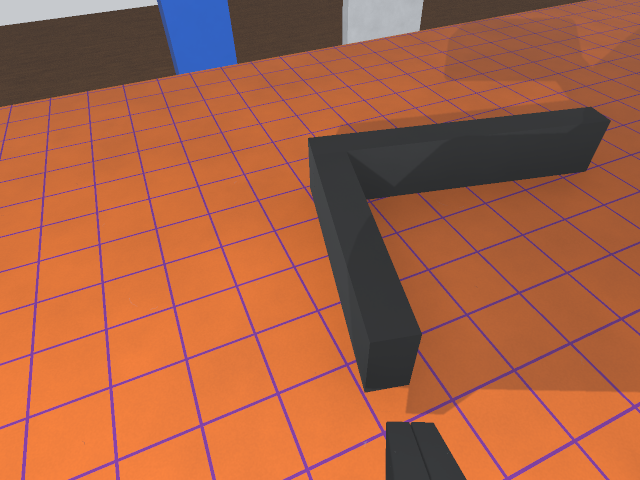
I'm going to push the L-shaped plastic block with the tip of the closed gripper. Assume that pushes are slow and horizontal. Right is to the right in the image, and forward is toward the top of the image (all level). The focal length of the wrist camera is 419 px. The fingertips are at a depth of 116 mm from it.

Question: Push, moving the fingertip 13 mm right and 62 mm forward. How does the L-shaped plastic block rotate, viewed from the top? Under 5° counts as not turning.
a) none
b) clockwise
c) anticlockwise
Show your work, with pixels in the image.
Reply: The push goes from [409, 455] to [418, 285].
In the image, it goes mostly up.
The center of mass is at [420, 188]. Projected to the push's height, it's at [423, 175].
The push's line passes through the center of mass.
Pushing up, through the center of mass, slides it with almost no turn.
Answer: a

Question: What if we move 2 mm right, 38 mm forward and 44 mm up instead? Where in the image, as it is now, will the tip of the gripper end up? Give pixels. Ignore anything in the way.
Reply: [415, 247]
